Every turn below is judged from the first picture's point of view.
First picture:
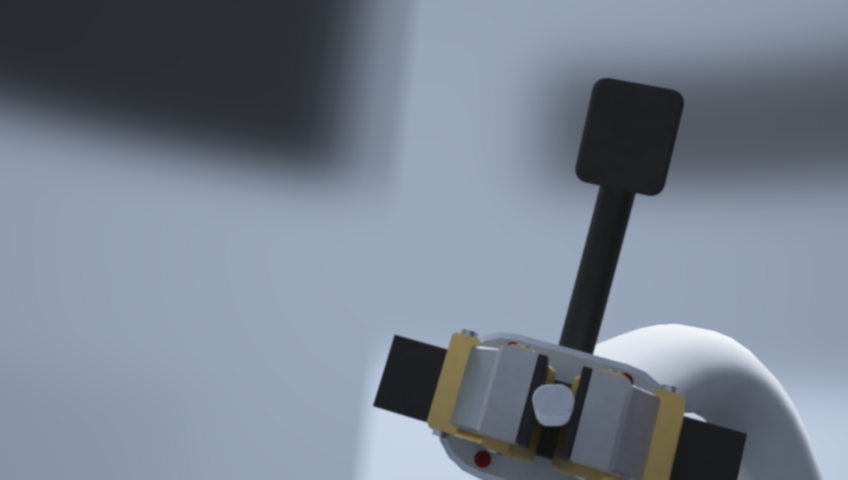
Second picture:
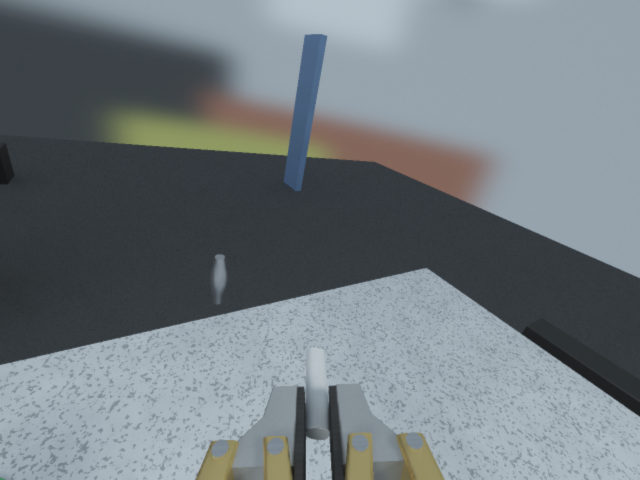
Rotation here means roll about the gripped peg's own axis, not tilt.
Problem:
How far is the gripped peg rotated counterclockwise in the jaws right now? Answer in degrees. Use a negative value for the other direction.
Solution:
18.6
